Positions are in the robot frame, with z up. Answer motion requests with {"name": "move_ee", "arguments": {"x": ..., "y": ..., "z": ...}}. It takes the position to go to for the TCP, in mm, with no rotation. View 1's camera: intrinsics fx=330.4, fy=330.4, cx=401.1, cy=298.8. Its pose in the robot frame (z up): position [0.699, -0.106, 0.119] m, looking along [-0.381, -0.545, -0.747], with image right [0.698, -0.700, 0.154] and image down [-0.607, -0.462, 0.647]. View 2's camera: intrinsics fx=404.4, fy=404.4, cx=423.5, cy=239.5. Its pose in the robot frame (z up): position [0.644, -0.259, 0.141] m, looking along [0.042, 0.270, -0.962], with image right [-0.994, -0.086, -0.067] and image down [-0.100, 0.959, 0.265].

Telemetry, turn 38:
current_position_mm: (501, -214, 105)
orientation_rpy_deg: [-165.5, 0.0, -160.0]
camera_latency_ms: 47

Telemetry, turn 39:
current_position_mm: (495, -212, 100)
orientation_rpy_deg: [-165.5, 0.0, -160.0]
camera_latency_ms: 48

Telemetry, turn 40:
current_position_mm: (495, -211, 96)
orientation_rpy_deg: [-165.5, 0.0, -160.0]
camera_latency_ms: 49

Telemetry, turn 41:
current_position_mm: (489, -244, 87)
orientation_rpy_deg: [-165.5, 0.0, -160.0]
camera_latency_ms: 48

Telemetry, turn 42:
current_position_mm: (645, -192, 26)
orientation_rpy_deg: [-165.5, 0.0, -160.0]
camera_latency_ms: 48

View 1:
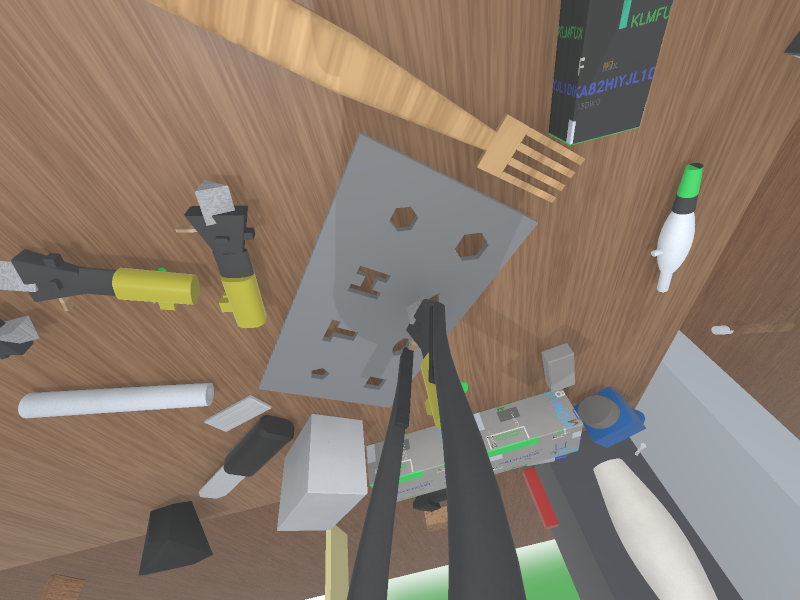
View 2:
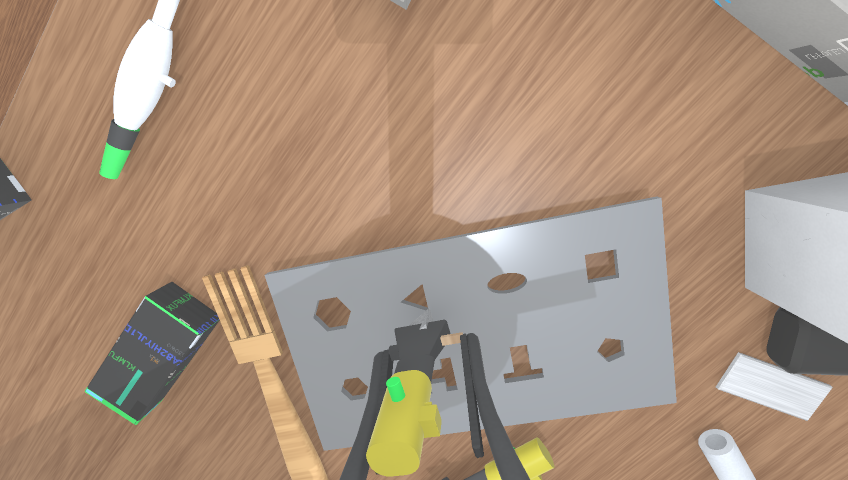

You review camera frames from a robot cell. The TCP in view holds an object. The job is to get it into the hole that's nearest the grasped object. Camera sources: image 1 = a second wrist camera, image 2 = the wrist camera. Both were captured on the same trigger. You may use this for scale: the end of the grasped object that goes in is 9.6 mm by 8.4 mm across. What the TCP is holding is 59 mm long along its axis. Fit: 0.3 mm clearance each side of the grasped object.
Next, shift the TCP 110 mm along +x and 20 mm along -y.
{"name": "move_ee", "arguments": {"x": 755, "y": -212, "z": 26}}
